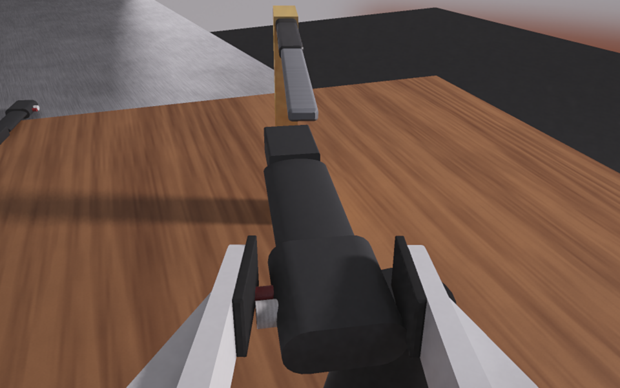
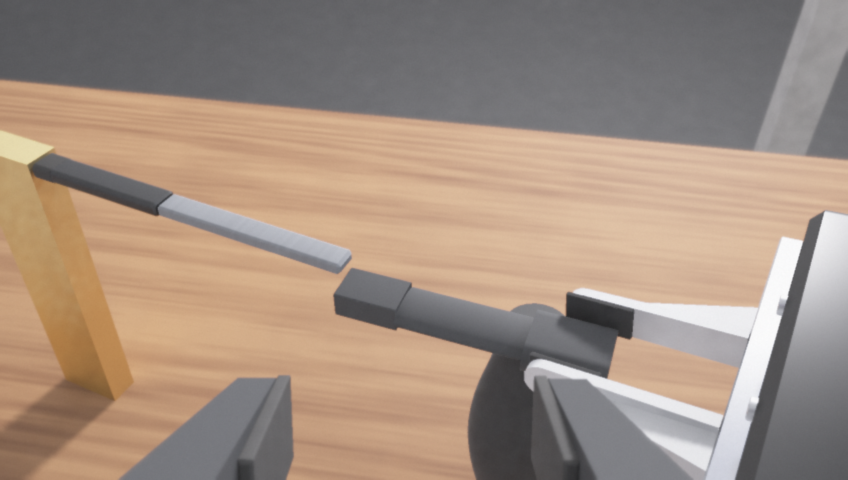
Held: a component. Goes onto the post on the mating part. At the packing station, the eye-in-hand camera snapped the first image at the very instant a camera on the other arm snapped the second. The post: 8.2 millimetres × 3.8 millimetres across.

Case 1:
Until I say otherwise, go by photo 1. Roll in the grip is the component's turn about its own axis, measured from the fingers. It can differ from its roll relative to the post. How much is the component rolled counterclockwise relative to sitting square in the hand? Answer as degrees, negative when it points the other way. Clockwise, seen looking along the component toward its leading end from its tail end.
0
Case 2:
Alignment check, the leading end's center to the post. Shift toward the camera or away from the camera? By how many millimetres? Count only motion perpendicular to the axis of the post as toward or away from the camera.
toward, 5.3 mm
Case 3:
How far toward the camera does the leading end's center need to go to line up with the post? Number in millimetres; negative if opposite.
5.3
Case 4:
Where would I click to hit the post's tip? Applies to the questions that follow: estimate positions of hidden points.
(303, 116)
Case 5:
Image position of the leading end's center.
(286, 138)
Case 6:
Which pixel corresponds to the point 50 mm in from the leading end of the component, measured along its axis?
(317, 246)
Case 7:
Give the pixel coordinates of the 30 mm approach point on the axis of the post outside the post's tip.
(313, 168)
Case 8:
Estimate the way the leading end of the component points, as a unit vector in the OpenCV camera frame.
[-0.16, -0.50, 0.85]
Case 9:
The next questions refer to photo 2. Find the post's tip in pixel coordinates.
(346, 263)
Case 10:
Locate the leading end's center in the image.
(343, 290)
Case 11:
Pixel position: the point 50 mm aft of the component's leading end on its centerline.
(516, 335)
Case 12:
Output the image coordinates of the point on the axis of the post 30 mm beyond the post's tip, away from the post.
(444, 294)
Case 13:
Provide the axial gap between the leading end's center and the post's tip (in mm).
1.3 mm
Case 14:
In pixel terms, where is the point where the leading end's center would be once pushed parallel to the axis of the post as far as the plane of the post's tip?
(339, 289)
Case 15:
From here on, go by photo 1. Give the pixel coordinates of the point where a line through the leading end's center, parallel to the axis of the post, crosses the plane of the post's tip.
(286, 136)
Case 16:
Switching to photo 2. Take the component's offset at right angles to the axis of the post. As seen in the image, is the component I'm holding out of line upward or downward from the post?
downward
